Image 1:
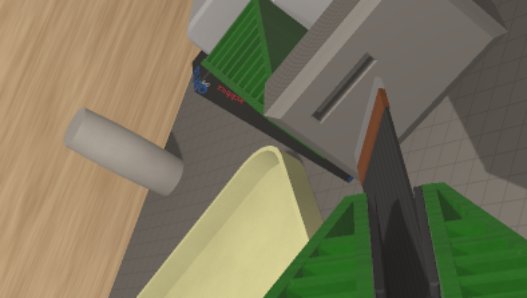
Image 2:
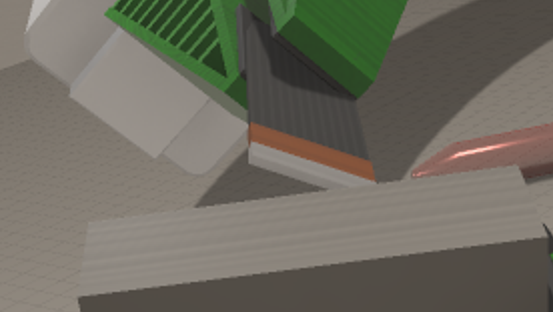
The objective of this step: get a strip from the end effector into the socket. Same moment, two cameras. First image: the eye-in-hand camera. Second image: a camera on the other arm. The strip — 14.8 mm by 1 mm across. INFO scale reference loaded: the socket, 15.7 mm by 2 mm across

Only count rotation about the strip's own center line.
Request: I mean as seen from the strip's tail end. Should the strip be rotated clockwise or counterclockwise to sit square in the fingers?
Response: counterclockwise
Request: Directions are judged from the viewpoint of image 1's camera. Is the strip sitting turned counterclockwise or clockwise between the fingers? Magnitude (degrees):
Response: clockwise, 21°
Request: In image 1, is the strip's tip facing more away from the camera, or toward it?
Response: away
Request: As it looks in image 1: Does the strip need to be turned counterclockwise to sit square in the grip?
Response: yes
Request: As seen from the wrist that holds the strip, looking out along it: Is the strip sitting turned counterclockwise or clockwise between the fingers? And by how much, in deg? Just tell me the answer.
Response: clockwise, 21°
